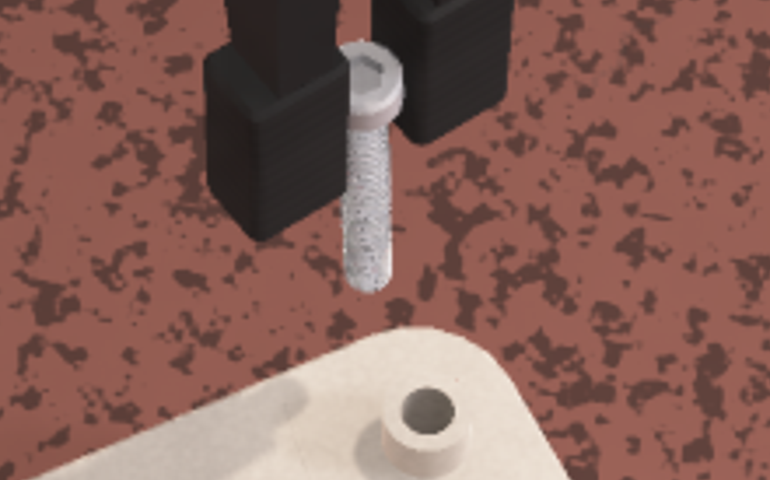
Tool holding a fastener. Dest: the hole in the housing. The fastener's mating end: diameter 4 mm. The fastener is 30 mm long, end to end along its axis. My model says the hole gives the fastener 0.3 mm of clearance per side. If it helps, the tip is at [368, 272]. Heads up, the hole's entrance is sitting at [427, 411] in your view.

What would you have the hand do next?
Swing the fastener's top 4 deg farther from the camera, pivoting on its tip. Move the fastener 5.3 mm right and 7.8 mm closer to the camera. Then slide it straight in.
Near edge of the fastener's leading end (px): [367, 293]
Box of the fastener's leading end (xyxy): [344, 251, 391, 293]
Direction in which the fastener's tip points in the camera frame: [0.00, 0.33, 0.94]
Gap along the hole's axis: 8.5 mm
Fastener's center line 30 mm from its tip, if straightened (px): [372, 51]
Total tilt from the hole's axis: 5 deg
